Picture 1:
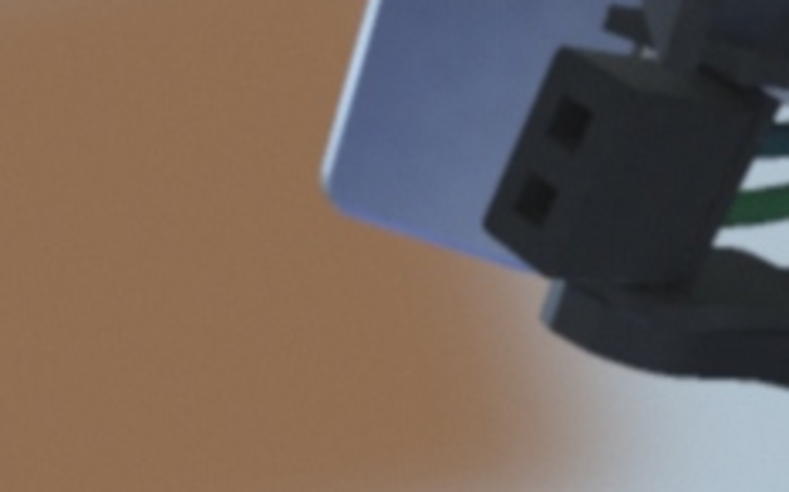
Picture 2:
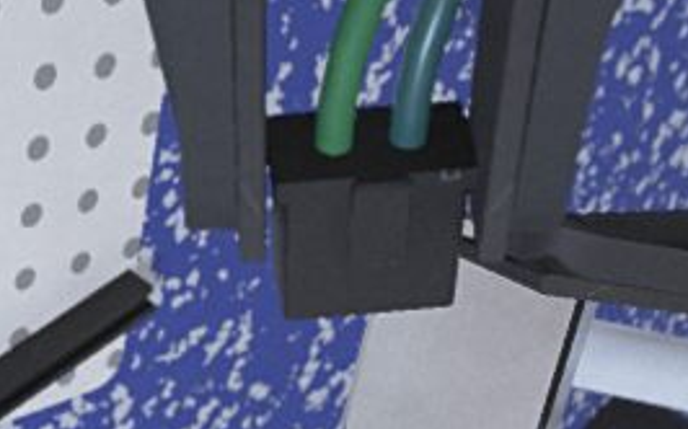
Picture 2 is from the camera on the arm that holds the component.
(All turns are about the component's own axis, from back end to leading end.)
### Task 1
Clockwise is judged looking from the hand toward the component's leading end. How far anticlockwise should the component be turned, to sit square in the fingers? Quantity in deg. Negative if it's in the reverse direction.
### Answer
-7

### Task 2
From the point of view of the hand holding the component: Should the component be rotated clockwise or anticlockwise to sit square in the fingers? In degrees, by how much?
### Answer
Clockwise, 7°

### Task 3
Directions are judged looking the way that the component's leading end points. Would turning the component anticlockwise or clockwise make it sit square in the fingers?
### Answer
Clockwise

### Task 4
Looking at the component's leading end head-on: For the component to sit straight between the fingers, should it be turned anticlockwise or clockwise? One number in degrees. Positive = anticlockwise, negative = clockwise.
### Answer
+7
